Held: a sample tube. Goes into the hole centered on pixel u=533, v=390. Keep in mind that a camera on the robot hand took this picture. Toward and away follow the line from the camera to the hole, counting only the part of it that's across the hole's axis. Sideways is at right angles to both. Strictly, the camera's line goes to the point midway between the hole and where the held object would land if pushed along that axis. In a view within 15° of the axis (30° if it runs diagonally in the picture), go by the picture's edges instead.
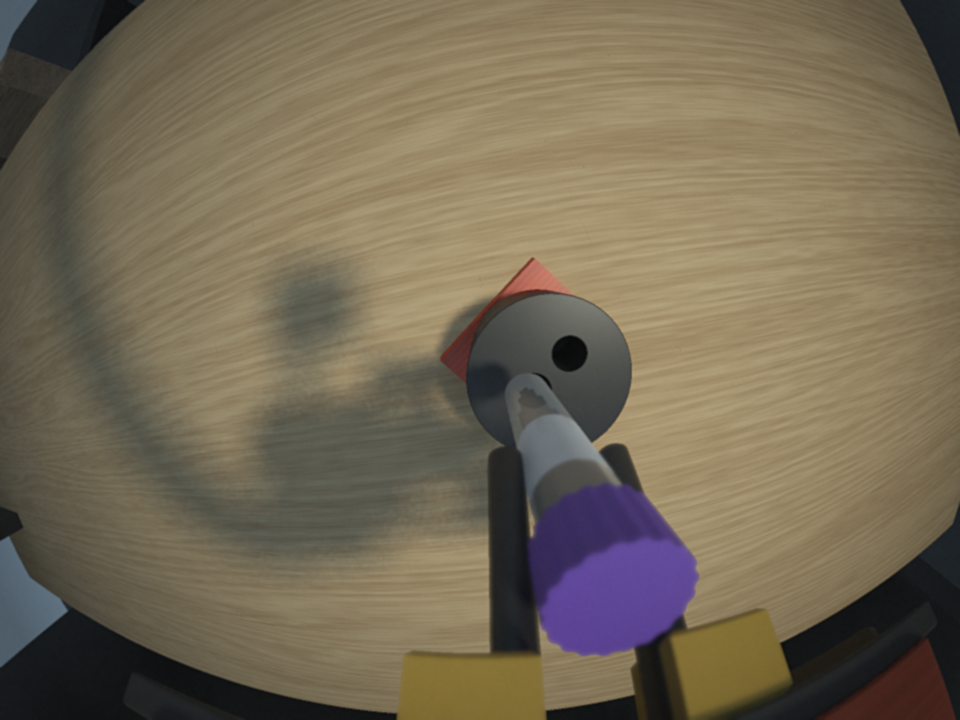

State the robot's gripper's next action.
Tilt the sample tube's rear end 3 degrees away from the viewer, pivoting on its tip. Shift the sample tube 3 mm to the right and 10 mm away from the viewer. Then guide it straight in.

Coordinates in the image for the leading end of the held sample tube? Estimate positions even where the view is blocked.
[526, 394]

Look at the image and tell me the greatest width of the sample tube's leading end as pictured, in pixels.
39 px

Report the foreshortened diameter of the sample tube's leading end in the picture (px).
38 px

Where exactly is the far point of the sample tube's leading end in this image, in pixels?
[533, 411]

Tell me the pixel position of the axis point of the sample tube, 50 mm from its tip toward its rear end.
[550, 445]

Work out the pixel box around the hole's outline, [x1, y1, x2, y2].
[515, 372, 551, 408]

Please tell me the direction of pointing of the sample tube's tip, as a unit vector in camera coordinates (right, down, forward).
[0.00, -0.15, 0.99]

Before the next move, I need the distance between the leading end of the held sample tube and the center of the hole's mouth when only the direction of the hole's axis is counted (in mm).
32 mm

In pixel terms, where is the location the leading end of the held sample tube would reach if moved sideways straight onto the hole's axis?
[544, 416]

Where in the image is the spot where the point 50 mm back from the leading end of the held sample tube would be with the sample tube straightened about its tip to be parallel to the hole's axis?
[547, 456]

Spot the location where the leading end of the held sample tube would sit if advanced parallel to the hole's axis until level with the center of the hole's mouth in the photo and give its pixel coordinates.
[519, 372]
